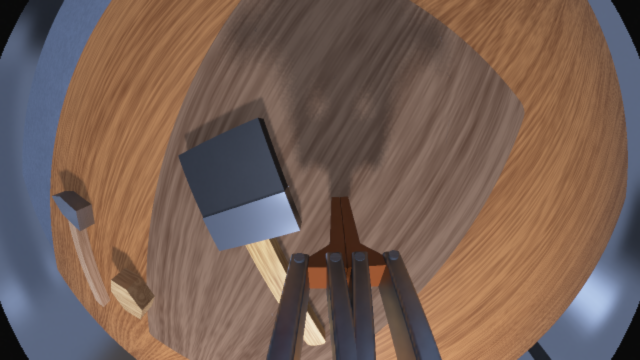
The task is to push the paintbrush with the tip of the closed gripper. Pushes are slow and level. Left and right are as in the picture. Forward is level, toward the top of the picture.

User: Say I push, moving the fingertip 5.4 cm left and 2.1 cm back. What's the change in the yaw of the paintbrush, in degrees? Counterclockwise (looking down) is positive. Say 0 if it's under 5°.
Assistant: 0

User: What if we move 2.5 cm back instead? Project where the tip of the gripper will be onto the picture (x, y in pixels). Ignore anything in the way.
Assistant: (338, 242)

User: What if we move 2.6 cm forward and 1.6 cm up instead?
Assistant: (342, 171)
